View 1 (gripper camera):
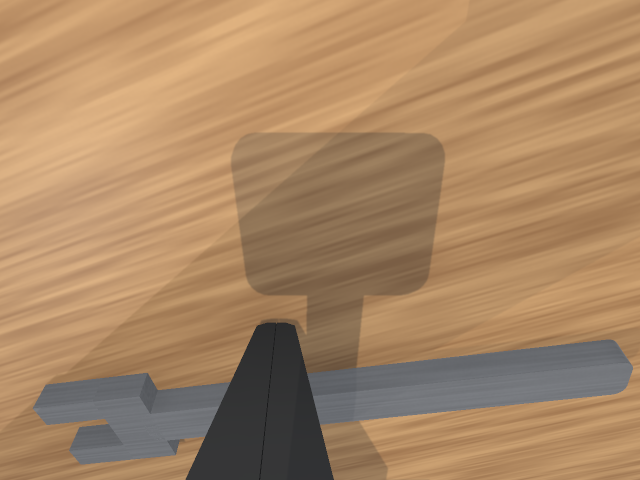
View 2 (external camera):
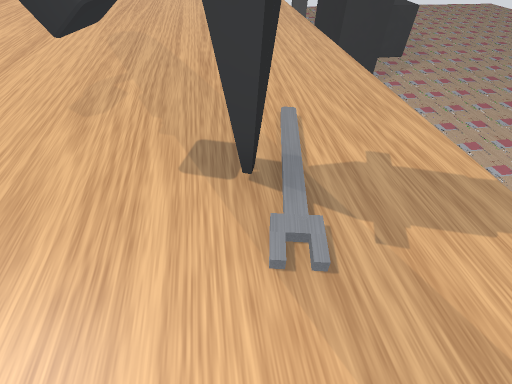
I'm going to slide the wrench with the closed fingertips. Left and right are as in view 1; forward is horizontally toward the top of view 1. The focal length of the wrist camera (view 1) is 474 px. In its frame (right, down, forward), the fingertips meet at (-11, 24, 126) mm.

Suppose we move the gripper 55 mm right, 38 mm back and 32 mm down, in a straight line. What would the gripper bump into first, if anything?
The table

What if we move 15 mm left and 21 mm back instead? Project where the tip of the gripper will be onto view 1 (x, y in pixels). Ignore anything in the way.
(229, 379)
